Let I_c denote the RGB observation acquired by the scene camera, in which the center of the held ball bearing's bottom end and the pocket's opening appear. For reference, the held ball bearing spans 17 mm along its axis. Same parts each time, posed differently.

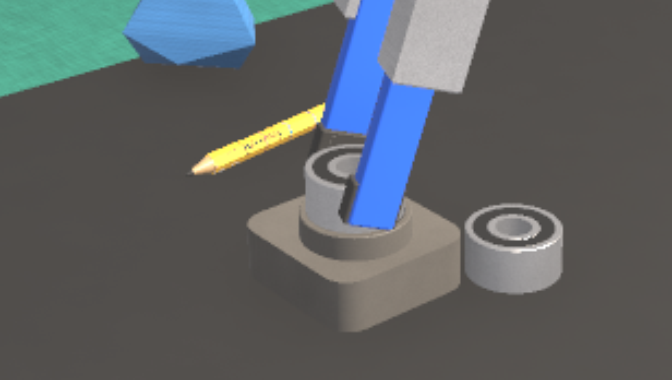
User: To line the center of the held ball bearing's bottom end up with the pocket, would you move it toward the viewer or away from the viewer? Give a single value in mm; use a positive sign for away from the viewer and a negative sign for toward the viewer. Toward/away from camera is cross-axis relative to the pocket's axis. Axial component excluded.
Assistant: 0.0

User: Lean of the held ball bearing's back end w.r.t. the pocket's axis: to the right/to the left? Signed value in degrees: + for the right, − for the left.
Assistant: 0

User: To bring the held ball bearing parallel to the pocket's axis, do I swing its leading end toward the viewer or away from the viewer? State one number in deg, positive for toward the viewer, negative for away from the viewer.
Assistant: 0

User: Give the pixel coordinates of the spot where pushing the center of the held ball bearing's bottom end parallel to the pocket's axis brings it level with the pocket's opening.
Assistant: [355, 209]

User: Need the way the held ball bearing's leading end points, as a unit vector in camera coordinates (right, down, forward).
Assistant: [0.02, 0.92, 0.38]

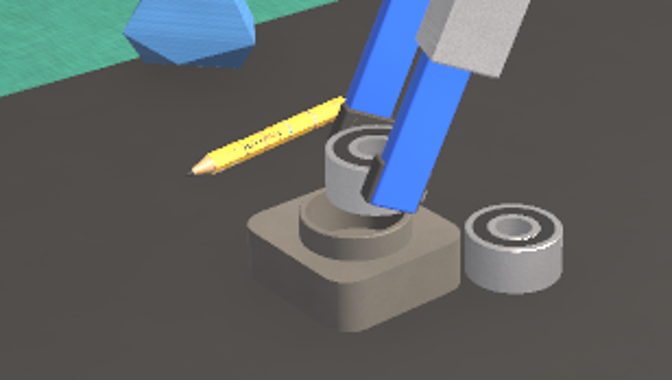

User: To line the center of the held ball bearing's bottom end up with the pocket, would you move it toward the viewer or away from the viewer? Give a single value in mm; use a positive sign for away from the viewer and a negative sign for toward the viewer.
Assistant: 6.1

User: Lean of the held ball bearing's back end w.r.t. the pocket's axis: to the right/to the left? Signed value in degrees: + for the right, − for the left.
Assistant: 0

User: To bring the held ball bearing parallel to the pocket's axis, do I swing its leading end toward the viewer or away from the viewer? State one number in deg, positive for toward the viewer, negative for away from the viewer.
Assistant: 1

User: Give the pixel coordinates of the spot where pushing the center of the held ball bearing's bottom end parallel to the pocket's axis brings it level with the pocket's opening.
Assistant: [376, 217]

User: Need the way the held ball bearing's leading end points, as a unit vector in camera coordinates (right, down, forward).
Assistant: [0.01, 0.92, 0.39]

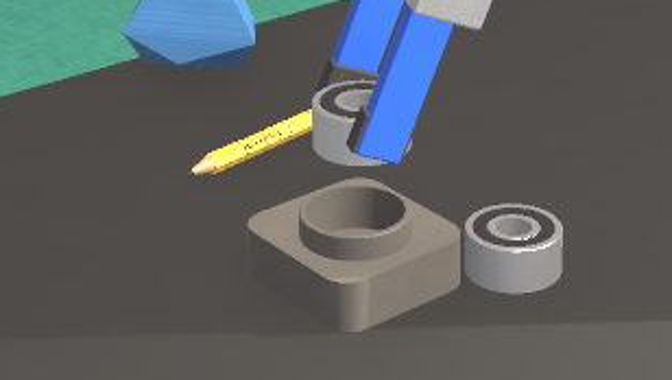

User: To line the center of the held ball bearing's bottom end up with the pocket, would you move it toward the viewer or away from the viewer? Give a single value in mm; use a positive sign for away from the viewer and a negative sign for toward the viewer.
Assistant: -13.7

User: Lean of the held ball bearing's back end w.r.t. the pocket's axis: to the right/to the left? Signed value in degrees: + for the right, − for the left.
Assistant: 0

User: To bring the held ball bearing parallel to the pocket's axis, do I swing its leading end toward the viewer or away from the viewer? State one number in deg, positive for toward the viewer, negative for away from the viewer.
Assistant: 0

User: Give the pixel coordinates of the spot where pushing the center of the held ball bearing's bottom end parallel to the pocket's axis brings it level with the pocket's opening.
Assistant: [362, 191]

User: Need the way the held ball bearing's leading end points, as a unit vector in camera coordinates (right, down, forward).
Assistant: [0.02, 0.92, 0.38]

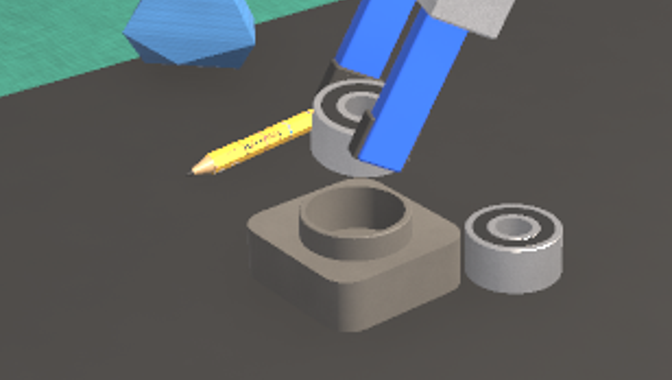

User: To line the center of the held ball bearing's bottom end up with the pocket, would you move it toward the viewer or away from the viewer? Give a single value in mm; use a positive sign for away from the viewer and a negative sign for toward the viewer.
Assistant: 1.4

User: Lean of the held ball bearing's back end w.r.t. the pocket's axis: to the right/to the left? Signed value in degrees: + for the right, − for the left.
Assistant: 5

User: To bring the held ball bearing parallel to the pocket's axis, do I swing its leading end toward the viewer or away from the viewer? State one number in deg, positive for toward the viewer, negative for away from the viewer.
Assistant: 8

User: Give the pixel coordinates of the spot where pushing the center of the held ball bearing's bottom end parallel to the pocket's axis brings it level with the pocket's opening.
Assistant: [361, 211]

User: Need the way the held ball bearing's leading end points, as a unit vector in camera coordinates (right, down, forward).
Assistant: [-0.06, 0.86, 0.51]

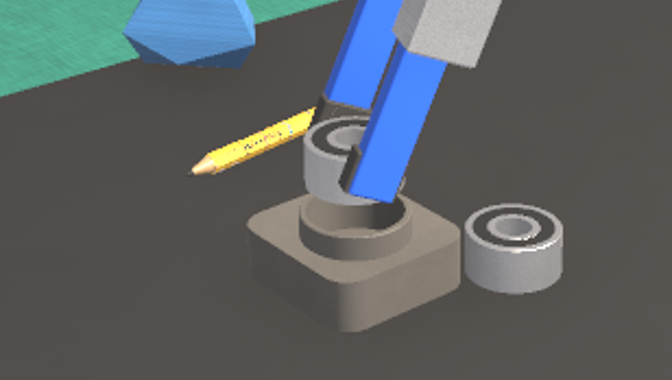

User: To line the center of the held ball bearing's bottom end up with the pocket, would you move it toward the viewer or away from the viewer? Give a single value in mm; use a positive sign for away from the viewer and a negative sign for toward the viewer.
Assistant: 0.0

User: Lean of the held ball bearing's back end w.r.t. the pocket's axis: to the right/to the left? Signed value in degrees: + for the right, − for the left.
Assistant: 0

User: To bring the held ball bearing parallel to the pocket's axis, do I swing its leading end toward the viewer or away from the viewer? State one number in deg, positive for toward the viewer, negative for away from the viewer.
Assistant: 0

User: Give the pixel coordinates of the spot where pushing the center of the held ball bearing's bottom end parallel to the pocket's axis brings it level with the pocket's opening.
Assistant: [355, 209]

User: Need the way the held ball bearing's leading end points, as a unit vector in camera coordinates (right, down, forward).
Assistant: [0.02, 0.92, 0.38]

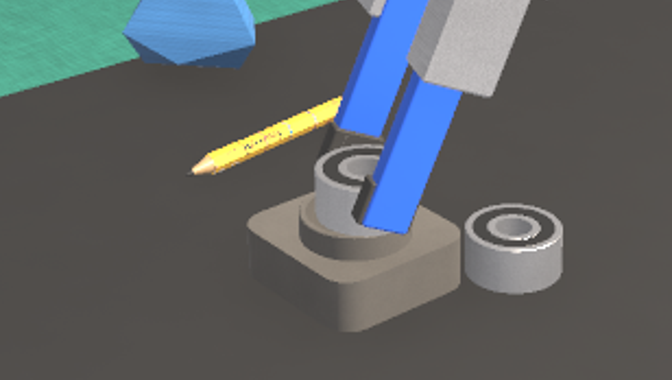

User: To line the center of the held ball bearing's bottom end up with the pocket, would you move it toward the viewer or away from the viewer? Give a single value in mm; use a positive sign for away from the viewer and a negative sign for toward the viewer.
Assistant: 14.4

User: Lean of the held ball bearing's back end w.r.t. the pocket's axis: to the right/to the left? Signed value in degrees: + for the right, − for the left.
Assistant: 0

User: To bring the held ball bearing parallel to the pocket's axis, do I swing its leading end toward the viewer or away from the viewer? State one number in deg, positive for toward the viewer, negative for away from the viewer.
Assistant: 0

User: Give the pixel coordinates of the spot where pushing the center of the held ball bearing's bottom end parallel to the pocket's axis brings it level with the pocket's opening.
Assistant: [366, 229]

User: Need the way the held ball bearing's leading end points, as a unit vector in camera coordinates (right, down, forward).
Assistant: [0.02, 0.92, 0.38]

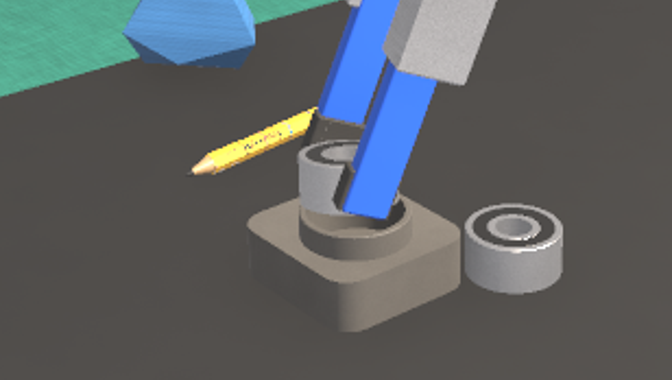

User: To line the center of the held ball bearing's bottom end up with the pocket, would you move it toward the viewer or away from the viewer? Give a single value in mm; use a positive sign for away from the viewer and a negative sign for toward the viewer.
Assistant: -0.7

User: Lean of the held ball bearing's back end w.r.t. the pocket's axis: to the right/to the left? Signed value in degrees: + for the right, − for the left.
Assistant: -1

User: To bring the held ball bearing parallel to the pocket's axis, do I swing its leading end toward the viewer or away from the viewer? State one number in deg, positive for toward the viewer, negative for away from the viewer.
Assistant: -10

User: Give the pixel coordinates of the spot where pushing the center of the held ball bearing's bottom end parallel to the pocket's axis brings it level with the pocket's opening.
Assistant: [349, 208]

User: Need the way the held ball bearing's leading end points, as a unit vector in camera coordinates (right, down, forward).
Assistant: [0.03, 0.98, 0.21]

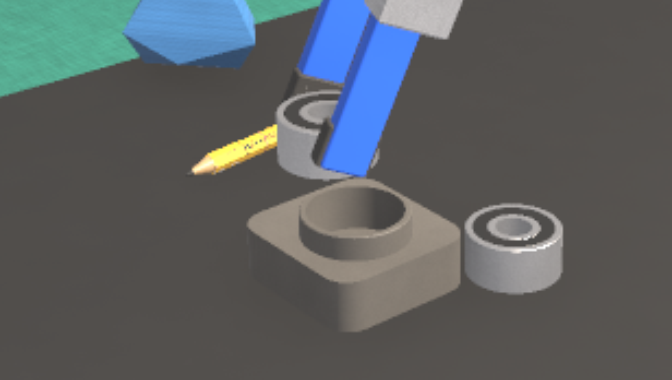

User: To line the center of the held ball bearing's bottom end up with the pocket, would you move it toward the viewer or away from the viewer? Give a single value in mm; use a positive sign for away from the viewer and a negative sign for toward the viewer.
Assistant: 3.3

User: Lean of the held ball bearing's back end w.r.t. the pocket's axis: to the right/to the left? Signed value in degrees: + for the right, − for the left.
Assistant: 0

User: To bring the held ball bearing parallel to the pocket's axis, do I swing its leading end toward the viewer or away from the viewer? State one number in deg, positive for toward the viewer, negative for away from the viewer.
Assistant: 0

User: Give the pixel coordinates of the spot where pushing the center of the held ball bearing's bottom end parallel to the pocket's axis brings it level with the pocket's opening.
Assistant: [329, 214]

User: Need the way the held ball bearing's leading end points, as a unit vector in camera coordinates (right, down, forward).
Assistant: [0.02, 0.92, 0.38]
